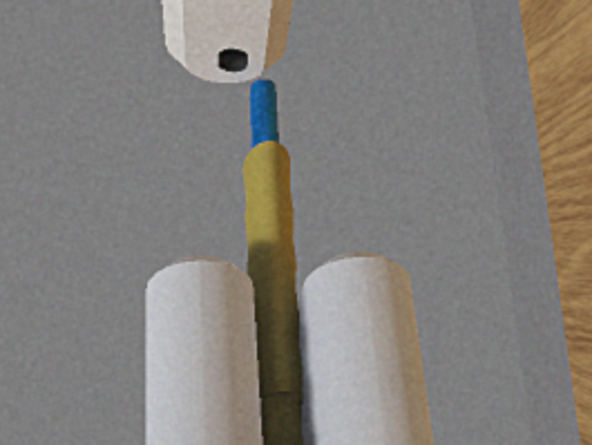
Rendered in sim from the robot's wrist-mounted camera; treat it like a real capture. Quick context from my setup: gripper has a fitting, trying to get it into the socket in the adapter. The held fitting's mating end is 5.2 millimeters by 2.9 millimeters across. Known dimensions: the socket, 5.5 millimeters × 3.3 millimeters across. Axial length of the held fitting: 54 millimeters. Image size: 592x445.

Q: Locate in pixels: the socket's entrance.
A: [232, 60]
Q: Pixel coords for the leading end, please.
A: [262, 90]
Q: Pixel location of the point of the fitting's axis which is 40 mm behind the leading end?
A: [280, 435]
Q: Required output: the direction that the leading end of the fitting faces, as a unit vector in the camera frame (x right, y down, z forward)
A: [-0.03, -0.95, 0.32]
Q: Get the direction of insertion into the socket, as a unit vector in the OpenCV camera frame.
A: [0.06, -0.98, 0.21]
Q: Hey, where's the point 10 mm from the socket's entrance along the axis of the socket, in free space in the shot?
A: [227, 147]
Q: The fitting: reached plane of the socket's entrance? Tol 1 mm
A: Yes
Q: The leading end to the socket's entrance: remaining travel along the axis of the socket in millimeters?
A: 0.5 mm
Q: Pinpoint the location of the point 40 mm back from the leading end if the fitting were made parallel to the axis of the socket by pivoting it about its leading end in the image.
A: [244, 442]
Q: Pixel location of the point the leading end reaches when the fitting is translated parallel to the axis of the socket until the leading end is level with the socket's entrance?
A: [262, 87]
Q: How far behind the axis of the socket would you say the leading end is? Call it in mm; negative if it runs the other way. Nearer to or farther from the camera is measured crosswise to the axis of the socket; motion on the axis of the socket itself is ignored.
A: 6.1
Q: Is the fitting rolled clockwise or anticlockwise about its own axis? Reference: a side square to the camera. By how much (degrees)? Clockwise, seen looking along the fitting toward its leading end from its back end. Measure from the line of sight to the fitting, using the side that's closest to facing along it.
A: Clockwise, 5 degrees
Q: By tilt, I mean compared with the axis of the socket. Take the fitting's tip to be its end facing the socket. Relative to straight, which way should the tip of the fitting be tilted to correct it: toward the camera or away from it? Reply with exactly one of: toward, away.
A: toward
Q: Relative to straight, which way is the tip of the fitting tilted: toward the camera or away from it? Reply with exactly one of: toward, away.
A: away
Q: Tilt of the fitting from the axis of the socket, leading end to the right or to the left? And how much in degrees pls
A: Left, 5 degrees
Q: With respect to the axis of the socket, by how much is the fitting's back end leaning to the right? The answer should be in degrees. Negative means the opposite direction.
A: 5
